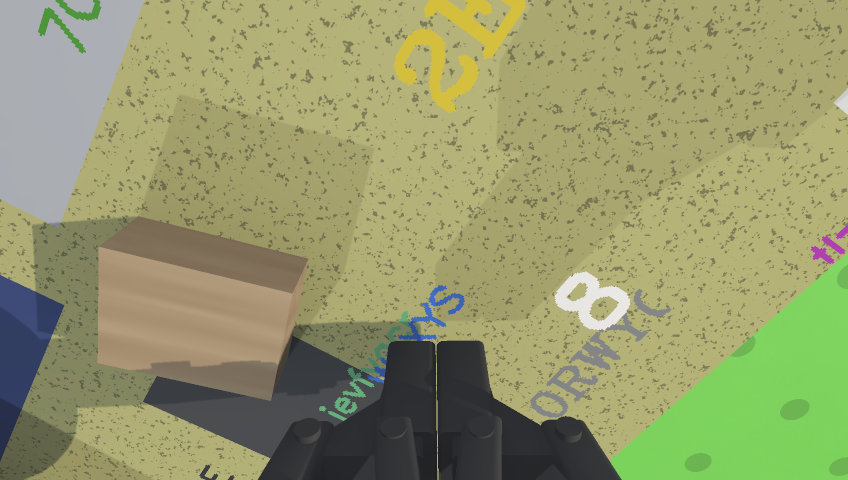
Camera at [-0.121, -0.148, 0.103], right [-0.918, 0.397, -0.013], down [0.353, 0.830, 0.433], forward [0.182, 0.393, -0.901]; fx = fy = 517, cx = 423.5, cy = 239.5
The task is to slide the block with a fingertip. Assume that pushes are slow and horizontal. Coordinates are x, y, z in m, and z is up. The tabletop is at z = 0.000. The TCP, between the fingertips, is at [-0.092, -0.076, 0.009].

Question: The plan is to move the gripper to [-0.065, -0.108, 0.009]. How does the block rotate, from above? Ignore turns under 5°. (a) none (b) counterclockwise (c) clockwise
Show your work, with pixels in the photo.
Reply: The push goes from [436, 368] to [263, 296].
In the photo, it goes mostly left.
The center of mass is at [205, 309]. Projected to the push's height, it's at [202, 313].
The push's line passes above the center of mass.
Pushing left, above the center of mass, turns it counterclockwise.
Answer: b
